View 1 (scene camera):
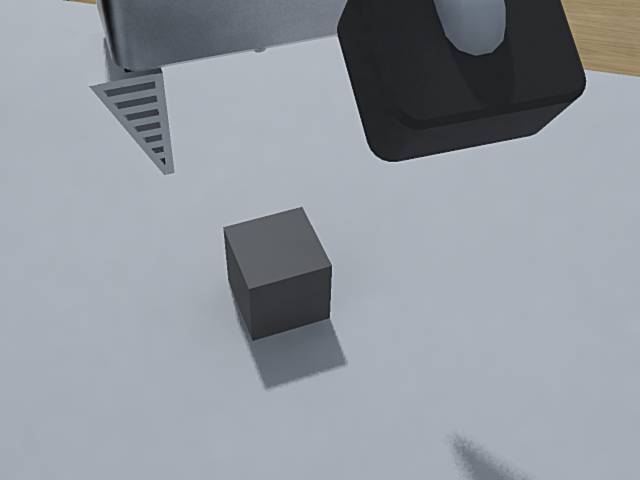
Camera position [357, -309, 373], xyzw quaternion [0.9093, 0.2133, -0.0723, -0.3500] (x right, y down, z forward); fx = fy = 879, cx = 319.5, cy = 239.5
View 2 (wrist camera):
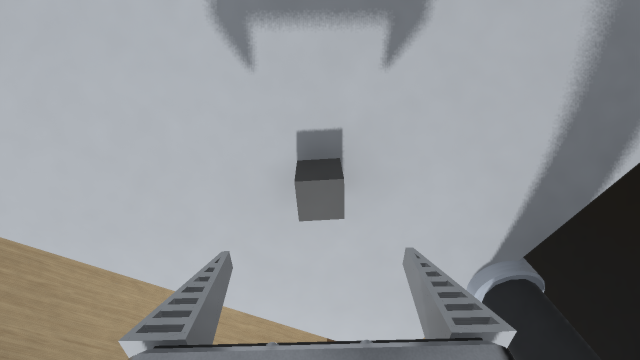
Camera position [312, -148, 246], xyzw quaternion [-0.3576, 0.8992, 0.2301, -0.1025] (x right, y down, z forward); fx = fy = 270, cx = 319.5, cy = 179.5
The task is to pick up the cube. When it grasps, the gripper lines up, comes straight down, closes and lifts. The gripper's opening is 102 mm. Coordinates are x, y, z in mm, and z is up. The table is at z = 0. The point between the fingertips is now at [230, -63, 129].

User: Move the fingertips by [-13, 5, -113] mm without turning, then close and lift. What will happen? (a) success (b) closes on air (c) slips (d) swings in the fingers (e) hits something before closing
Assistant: a

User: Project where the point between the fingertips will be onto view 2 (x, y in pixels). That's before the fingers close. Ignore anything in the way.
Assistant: [322, 181]

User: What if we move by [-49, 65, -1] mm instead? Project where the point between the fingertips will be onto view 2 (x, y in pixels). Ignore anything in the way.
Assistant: [305, 337]

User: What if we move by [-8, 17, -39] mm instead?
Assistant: [309, 236]
